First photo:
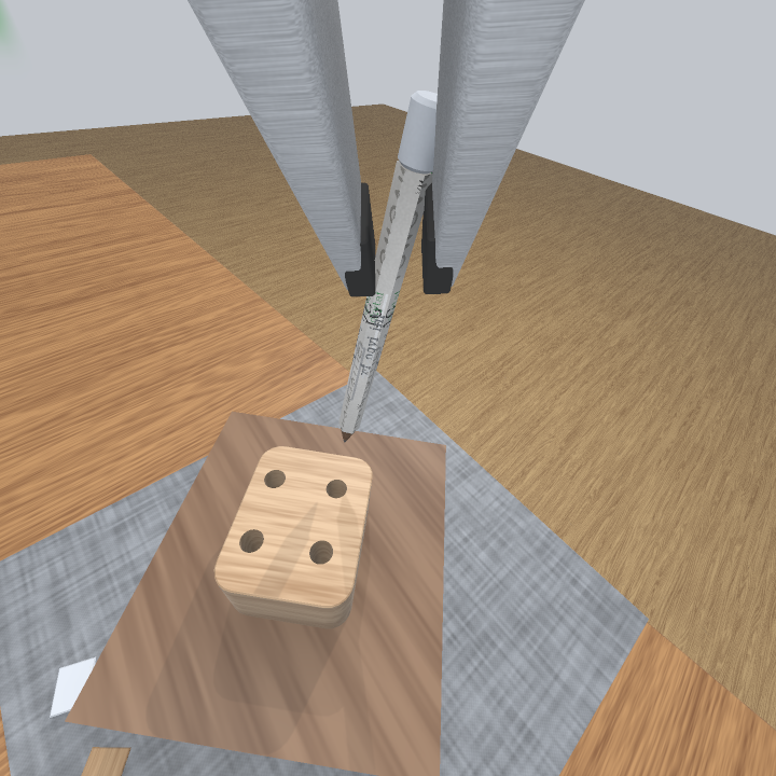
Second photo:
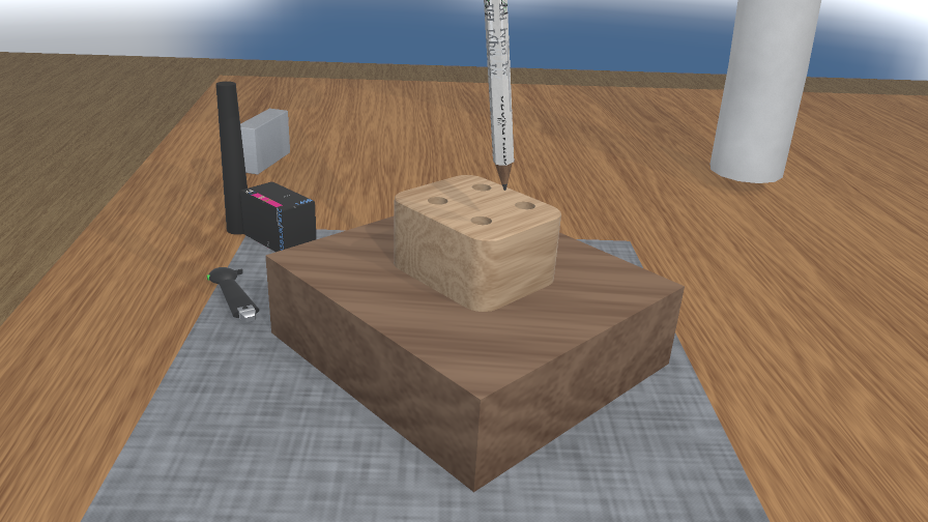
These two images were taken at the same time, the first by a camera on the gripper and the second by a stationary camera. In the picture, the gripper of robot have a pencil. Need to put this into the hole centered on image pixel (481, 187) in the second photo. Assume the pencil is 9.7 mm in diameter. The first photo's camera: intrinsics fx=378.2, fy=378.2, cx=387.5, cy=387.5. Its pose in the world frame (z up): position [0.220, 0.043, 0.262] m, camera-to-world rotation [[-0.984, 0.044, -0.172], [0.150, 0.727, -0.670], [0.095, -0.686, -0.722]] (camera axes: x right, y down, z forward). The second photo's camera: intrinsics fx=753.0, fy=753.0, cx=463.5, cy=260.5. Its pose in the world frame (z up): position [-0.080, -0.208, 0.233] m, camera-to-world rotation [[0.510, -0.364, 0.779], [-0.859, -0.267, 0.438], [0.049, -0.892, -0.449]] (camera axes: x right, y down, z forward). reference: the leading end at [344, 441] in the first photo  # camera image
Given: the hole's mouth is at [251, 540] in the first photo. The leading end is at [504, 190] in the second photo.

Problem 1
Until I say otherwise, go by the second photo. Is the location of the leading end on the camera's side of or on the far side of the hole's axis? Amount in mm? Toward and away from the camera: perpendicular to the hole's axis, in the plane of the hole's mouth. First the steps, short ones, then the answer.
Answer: The second photo: leading end at [504, 190], hole at [481, 187]
The first photo: leading end at [344, 441], hole at [251, 540]
Let g be the gap along the axis, d the offset away from the second photo's camera, and s the offset to the right in the second photo
s ≈ 11.6 mm
In the second photo it looks -0.6 mm out along the axis: 0.93 g + 0.36 d - 0.01 s = -0.6
In the first photo it looks 54.7 mm across the axis (right is positive): -1.0 d - 0.04 s = 54.7
Solving: g = 20.8 mm, d = -55.2 mm
Final answer: 55.2 mm to the camera's side
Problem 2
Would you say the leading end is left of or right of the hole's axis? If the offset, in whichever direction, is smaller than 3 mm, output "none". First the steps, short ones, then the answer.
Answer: Leading end at [504, 190], hole at [481, 187]
Gap along the axis ≈ 20.6 mm
Pushed straight in, it lands at [501, 231]
Its miss has a component of 23.1 px right
Scale that way ≈ 1.99 px/mm
Offset = 23.1 / 1.99 = 11.6 mm
Final answer: right
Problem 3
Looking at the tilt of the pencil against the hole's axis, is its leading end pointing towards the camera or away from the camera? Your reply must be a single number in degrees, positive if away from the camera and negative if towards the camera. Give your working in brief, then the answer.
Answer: If it were straight, the pencil would be seen about 69° from end-on
It's seen about 65° from end-on
Its rear end leans 69 - 65 = 4° towards the camera, so its leading end points away from the camera
Final answer: 4
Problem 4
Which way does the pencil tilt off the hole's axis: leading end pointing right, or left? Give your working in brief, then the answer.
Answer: Leading end at [504, 190]
50 mm back along its center line: [499, 83]
If it were straight, that would be at [513, 81]
The difference has a component of 13.8 px left
At about 2.35 px/mm, that's 13.8 / 2.35 = 5.9 mm
Its rear end leans asin(5.9 / 50) = 7° that way, so its leading end points right
Final answer: right
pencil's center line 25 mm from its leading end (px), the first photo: [352, 411]
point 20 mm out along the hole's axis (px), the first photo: [243, 521]
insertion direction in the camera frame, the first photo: [-0.10, 0.69, 0.72]
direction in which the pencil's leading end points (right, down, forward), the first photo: [-0.22, 0.63, 0.74]
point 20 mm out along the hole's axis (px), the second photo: [483, 151]
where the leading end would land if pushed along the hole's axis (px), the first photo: [344, 464]
